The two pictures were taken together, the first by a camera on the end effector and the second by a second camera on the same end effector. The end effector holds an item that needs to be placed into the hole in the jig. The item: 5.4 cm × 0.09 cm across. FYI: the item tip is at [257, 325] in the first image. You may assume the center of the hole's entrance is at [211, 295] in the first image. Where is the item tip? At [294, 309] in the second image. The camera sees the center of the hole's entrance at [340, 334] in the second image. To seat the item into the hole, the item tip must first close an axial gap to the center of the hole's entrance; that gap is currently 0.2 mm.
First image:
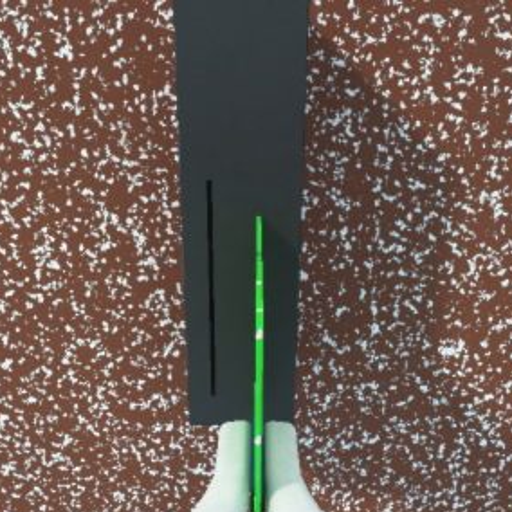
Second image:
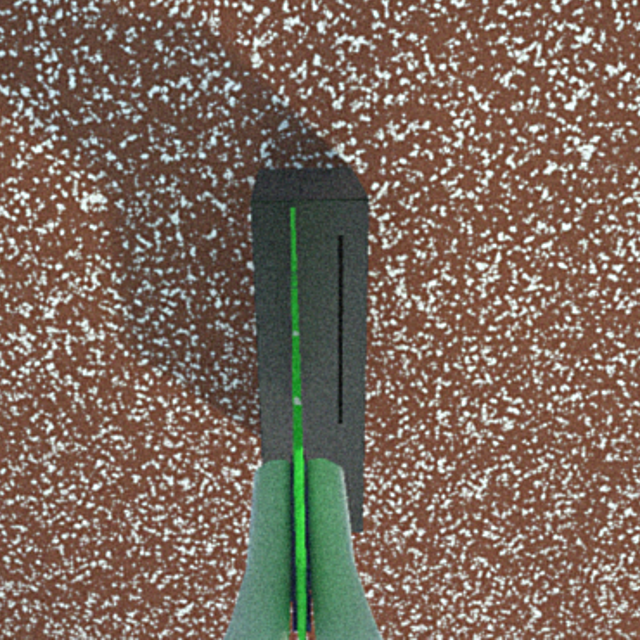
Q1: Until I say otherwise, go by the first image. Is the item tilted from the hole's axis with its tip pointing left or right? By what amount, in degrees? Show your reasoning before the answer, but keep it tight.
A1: Tip at [257, 325]
50 mm back along its center line: [257, 405]
If it were straight, that would be at [257, 405]
The difference has a component of 0.4 px right
At about 5.27 px/mm, that's 0.4 / 5.27 = 0.1 mm
Its tail end leans asin(0.1 / 50) = 0° that way
Answer: 0°
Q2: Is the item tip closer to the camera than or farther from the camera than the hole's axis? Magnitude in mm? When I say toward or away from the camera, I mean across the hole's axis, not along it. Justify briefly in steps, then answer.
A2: The first image: tip at [257, 325], hole at [211, 295]
The second image: tip at [294, 309], hole at [340, 334]
Let g be the gap along the axis, d the offset away from the first image's camera, and s the offset to the right in the first image
s ≈ 12.4 mm
In the first image it looks 4.4 mm out along the axis: 0.27 g + 0.95 d - 0.13 s = 4.4
In the second image it looks -8.2 mm out along the axis: 0.48 g - 0.84 d - 0.24 s = -8.2
Solving: g = 0.1 mm, d = 6.3 mm
Answer: Farther, 6.3 mm
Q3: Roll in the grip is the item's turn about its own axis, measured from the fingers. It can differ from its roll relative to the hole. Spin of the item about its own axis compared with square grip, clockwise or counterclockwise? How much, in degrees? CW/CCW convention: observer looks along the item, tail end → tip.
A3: 0°
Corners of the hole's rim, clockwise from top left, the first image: [206, 185], [211, 185], [215, 392], [211, 392]
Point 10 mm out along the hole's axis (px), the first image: [208, 306]
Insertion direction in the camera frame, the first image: [-0.02, -0.44, 0.90]
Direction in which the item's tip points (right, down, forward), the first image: [-0.02, -0.44, 0.90]
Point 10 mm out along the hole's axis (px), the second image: [344, 354]
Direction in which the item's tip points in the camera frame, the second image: [-0.01, -0.29, 0.96]
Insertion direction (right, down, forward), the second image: [-0.01, -0.29, 0.96]
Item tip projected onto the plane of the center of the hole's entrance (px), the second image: [294, 309]
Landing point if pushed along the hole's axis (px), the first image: [257, 325]
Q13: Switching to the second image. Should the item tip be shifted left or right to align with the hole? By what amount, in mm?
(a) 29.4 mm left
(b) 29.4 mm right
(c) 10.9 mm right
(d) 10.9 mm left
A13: c
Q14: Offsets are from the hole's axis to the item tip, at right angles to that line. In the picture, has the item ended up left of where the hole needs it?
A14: Yes
